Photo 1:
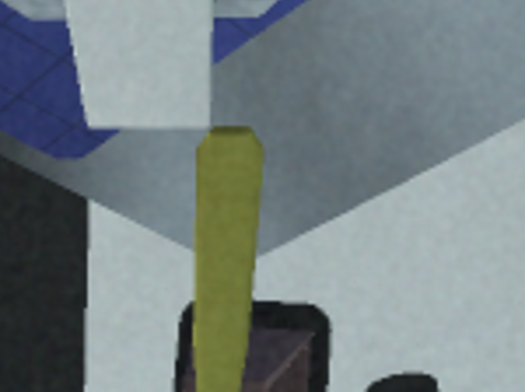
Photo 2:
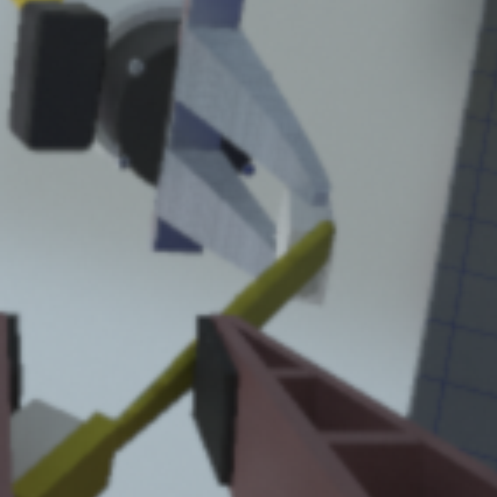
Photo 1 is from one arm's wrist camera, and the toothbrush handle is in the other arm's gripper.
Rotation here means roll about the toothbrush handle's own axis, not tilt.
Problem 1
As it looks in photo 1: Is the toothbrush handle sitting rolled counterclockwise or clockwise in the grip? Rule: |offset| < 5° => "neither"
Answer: counterclockwise
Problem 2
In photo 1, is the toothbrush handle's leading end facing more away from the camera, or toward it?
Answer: toward
